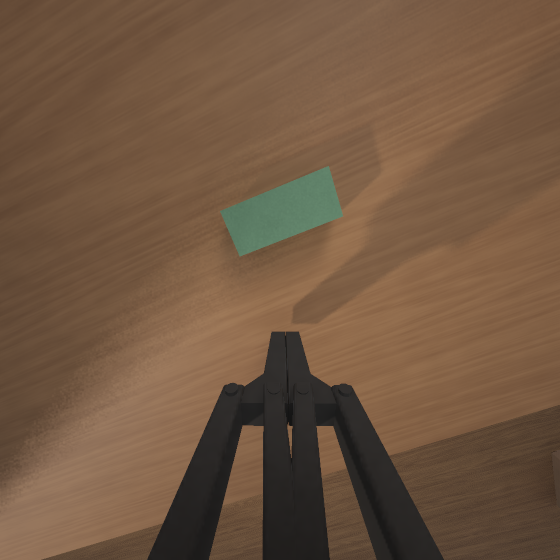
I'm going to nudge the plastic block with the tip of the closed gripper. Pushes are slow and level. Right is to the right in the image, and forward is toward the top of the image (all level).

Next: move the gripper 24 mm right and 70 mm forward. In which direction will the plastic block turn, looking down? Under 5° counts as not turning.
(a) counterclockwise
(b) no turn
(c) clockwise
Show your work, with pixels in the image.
The push goes from (285, 339) to (336, 208).
In the image, it goes mostly up.
The center of mass is at (281, 214).
The push's line passes right of the center of mass.
Pushing up, right of the center of mass, turns it counterclockwise.
Answer: a

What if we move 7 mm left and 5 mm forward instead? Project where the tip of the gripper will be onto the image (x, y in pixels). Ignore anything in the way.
(273, 331)

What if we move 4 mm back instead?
(285, 346)
